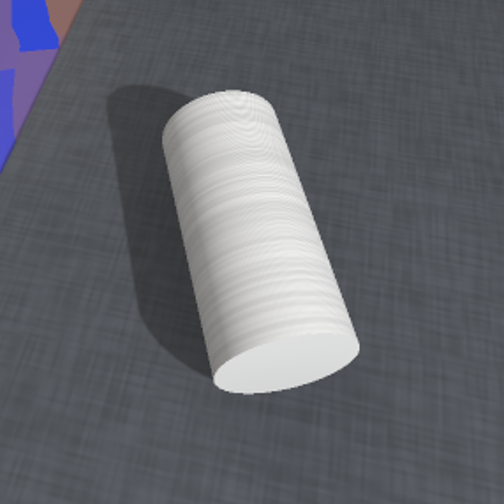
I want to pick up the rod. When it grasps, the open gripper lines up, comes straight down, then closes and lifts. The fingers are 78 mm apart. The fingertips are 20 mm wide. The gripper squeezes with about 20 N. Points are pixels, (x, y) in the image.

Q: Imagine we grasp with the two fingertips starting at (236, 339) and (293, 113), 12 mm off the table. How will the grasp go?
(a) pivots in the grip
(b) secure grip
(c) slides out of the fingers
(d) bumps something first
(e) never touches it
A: d
